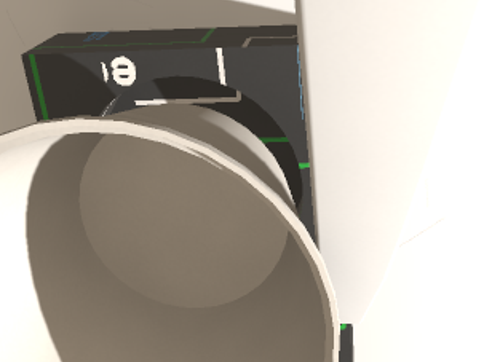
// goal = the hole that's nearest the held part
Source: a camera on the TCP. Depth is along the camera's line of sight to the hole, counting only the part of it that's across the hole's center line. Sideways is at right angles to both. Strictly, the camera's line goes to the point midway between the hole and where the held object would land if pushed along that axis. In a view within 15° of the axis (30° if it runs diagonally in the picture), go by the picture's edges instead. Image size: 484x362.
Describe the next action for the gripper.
Shift the held part 4.7 mm farther from the camera. Then guide it straight in.
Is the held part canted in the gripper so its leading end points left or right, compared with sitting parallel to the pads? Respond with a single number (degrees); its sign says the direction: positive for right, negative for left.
0
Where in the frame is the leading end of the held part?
[185, 213]
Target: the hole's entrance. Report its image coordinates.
[192, 190]
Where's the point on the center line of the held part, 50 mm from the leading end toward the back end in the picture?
[138, 308]
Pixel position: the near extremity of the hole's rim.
[240, 92]
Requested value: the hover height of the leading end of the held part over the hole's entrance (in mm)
26.2 mm
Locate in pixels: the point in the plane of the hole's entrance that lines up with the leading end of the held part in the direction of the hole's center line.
[202, 177]
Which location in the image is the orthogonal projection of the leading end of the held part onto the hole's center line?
[174, 227]
